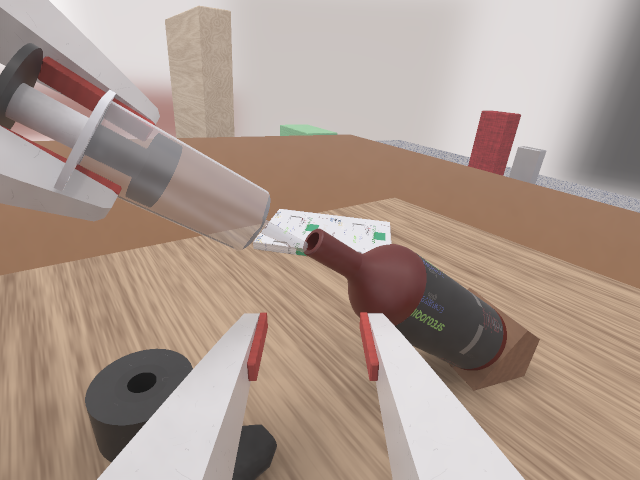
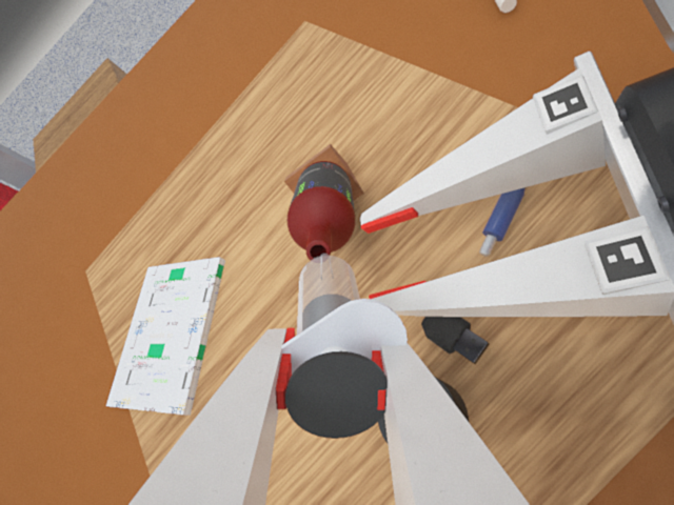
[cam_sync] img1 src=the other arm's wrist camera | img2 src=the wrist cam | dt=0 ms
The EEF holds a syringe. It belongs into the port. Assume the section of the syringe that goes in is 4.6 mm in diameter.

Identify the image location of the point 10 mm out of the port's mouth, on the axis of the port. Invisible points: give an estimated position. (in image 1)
x=289, y=228

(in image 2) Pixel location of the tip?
x=325, y=257

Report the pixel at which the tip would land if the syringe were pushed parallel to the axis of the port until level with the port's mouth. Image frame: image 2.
x=325, y=255

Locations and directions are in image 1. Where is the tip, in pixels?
x=304, y=247

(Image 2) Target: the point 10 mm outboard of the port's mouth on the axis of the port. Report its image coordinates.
x=317, y=262

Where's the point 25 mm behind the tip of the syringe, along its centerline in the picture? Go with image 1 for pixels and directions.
x=242, y=215

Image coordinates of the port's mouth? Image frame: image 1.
x=312, y=241

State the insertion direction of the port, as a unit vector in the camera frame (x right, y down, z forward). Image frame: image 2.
[0.00, -0.38, 0.92]

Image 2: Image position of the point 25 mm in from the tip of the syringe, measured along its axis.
x=327, y=284

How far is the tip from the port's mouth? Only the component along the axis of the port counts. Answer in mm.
2.1 mm

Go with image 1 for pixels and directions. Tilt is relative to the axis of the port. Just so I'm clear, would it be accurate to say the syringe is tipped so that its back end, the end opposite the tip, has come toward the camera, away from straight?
Yes

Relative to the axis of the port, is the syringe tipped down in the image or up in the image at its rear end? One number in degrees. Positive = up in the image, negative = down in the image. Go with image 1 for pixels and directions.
-2.3

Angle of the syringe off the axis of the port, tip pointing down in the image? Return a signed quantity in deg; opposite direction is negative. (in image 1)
-2.3

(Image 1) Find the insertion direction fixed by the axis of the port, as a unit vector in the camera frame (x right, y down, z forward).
[0.74, 0.43, 0.52]

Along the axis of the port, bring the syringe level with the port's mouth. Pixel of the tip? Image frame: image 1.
x=308, y=249

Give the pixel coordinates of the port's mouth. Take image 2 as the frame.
x=318, y=252
